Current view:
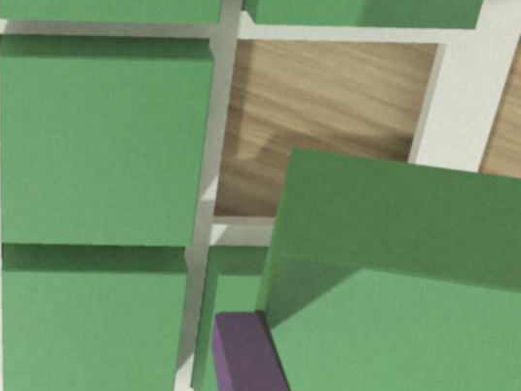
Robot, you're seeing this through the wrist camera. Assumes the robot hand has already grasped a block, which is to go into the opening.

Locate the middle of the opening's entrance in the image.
(322, 139)
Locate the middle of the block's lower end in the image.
(396, 252)
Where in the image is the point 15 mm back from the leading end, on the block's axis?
(395, 321)
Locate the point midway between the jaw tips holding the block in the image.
(397, 323)
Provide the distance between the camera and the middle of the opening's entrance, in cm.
20.6 cm
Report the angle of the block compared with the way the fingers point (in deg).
24
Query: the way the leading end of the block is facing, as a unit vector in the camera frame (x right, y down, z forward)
[0.24, -0.77, 0.59]
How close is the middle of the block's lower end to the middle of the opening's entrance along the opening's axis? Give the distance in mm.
49.9 mm
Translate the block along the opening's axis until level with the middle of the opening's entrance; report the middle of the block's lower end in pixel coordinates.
(323, 137)
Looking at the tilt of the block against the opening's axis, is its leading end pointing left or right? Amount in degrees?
14° right
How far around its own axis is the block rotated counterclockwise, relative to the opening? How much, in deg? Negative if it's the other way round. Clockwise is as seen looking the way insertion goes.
1
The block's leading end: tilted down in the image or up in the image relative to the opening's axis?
up
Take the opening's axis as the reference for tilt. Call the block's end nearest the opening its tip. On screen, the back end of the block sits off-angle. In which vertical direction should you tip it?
Up
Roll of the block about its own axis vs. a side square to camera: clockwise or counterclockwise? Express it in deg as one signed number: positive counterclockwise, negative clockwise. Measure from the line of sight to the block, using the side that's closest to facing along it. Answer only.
-14
